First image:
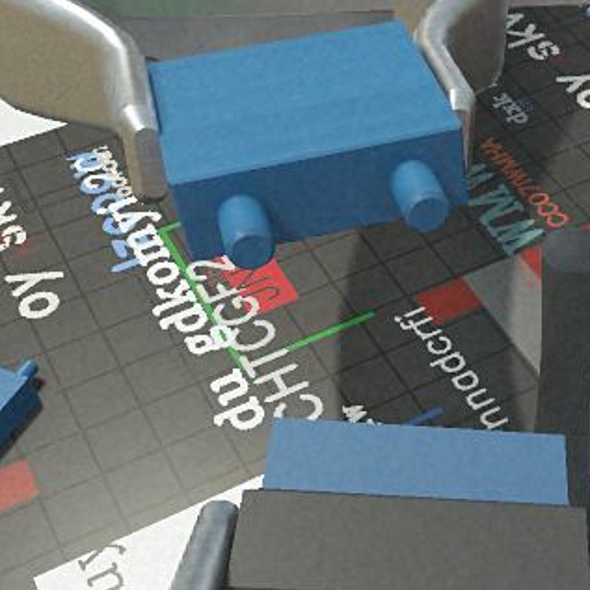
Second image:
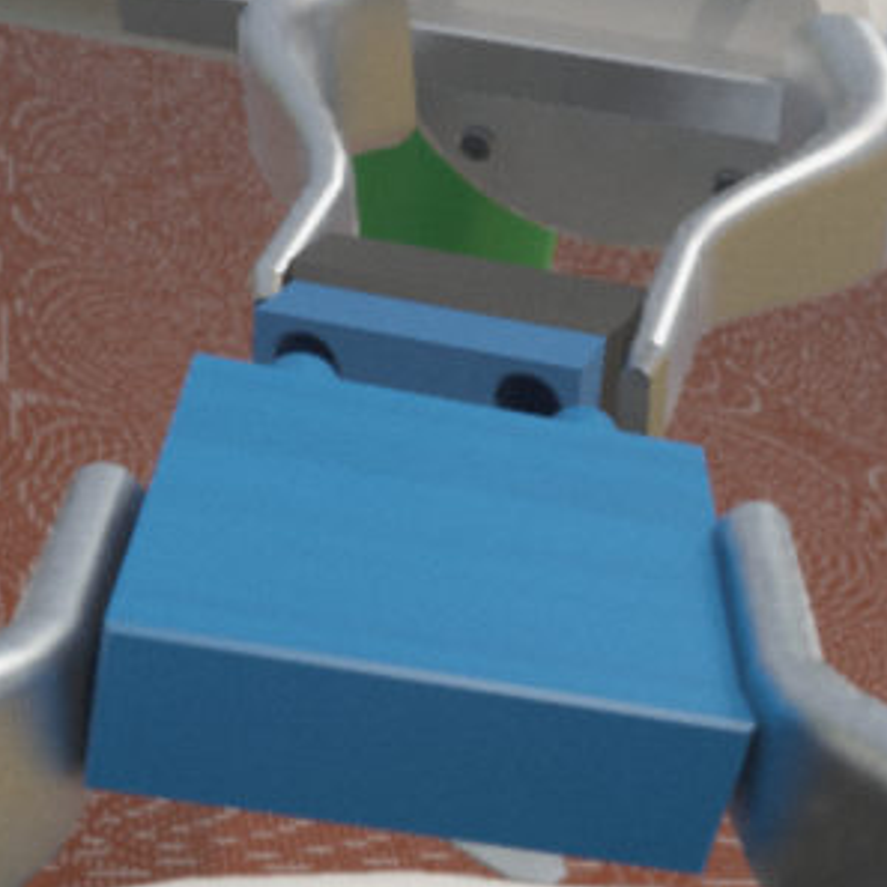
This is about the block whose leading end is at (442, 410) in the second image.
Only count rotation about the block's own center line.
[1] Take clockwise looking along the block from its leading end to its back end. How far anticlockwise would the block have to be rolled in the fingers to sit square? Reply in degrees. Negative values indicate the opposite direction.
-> -7.8
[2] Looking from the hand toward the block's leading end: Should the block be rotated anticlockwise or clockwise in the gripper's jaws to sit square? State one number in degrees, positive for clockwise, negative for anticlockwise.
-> -7.8
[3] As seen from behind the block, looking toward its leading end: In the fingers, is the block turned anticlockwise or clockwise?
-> Clockwise
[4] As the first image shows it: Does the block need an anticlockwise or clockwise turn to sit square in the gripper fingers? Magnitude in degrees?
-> 7.8° clockwise
